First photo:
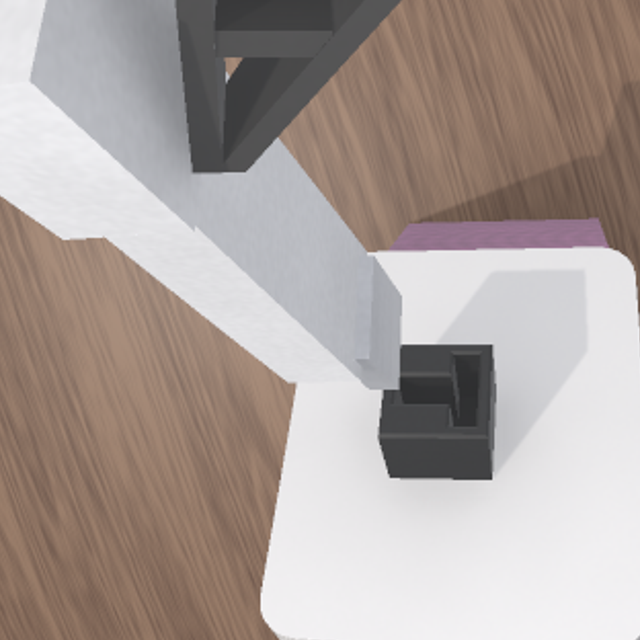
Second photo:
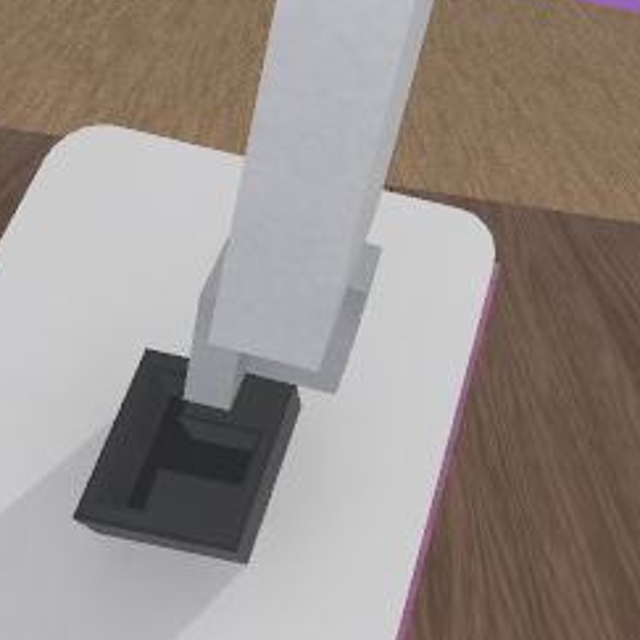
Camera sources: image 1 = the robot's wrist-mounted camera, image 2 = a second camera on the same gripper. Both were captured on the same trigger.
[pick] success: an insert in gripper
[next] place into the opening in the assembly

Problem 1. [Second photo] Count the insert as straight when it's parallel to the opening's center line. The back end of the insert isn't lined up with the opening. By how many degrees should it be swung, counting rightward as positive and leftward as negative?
-7°
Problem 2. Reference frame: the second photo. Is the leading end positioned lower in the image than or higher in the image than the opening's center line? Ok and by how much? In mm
4 mm higher
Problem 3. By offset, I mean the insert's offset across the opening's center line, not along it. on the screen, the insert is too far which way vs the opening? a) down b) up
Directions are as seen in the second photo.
b
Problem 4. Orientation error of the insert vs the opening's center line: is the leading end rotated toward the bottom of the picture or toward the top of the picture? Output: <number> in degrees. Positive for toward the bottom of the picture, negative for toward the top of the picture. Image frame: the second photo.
+18
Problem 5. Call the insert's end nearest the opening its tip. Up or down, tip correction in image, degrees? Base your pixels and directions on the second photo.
Up 18°
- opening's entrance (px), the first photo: (436, 388)
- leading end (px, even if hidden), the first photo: (355, 344)
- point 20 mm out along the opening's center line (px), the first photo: (420, 297)
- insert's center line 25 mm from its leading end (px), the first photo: (285, 273)
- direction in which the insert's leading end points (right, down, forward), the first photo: [0.33, 0.34, 0.88]
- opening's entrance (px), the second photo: (189, 446)
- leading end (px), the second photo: (278, 356)
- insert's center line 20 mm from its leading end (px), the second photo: (315, 201)
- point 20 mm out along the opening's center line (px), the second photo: (156, 400)
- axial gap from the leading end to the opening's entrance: 18 mm
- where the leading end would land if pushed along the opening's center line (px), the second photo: (289, 402)
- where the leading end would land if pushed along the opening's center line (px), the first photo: (377, 422)
